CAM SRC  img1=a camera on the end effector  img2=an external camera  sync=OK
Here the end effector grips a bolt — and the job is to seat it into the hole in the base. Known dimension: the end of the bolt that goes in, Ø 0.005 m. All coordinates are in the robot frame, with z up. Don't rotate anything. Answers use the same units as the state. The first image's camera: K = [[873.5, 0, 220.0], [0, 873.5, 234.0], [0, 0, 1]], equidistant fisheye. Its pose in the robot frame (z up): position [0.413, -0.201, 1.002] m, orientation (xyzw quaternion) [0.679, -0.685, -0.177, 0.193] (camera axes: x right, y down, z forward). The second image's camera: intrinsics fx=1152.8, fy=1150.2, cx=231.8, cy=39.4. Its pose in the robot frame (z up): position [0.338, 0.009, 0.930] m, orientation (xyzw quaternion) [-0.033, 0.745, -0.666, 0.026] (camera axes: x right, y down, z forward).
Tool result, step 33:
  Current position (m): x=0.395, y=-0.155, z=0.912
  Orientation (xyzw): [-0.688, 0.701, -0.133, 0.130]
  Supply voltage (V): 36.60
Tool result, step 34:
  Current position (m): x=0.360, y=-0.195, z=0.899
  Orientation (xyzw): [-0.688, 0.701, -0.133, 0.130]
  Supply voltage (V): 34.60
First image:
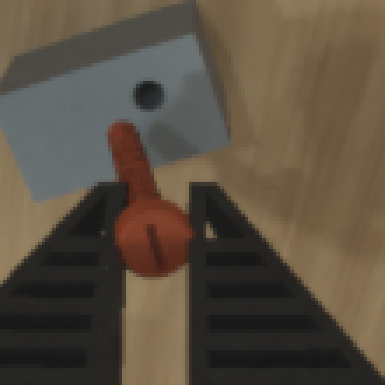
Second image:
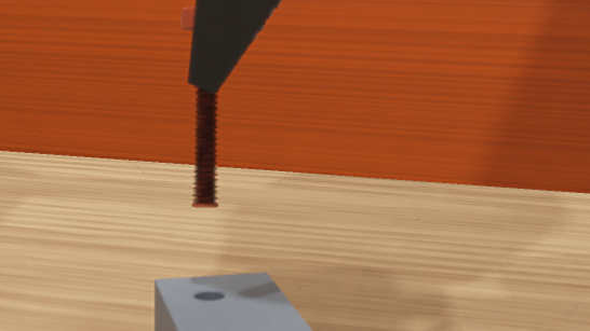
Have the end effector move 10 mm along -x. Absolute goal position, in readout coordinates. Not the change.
x=0.350, y=-0.195, z=0.899
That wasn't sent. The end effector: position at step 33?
x=0.395, y=-0.155, z=0.912
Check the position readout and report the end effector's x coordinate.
0.360 m
